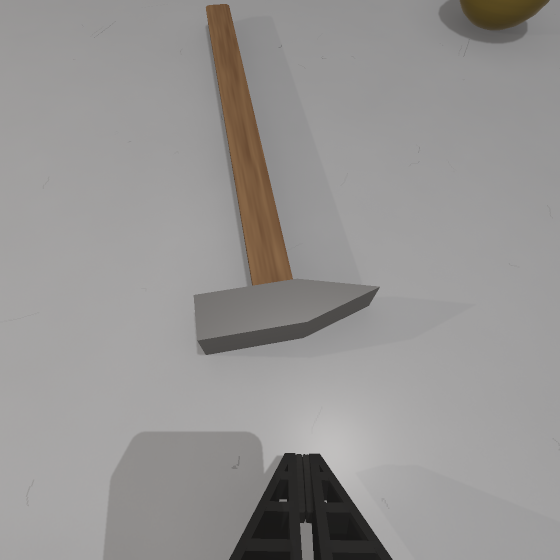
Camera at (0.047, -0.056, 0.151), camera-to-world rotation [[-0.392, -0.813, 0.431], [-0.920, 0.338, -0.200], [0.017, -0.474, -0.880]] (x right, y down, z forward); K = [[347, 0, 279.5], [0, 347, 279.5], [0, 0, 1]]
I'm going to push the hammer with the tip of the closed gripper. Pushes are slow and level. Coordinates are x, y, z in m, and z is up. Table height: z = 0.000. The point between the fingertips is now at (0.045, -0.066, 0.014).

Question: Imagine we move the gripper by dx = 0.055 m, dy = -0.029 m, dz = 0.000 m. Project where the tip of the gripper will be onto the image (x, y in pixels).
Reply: (308, 299)

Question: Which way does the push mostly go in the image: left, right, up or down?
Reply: up

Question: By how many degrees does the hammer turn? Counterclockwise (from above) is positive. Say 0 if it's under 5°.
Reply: 6
